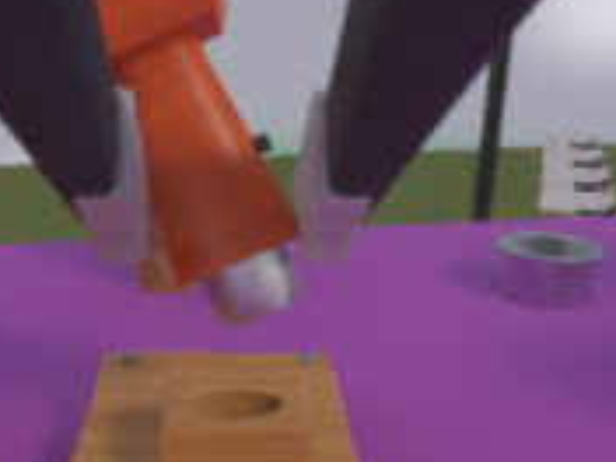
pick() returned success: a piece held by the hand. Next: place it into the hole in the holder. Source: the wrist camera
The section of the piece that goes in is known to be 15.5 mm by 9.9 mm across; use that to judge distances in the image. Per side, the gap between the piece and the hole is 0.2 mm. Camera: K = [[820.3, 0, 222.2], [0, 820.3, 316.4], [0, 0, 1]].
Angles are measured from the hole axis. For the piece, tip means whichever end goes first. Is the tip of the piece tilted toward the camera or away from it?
toward

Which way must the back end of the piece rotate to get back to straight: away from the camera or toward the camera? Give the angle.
Toward the camera, 15°

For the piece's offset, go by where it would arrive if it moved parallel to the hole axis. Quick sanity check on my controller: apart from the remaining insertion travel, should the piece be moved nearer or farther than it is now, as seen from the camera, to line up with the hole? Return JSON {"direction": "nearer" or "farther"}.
{"direction": "nearer"}

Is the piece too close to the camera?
No.

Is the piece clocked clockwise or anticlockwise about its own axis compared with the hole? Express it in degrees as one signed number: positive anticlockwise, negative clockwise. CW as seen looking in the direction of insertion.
0

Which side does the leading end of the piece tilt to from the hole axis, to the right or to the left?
Right
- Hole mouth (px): (235, 402)
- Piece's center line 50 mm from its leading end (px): (145, 33)
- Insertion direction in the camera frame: [0.00, 0.92, 0.38]
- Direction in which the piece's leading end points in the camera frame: [0.39, 0.91, 0.10]
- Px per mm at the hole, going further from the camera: 2.8
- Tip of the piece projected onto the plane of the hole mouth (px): (262, 384)
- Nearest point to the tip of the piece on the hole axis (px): (235, 329)
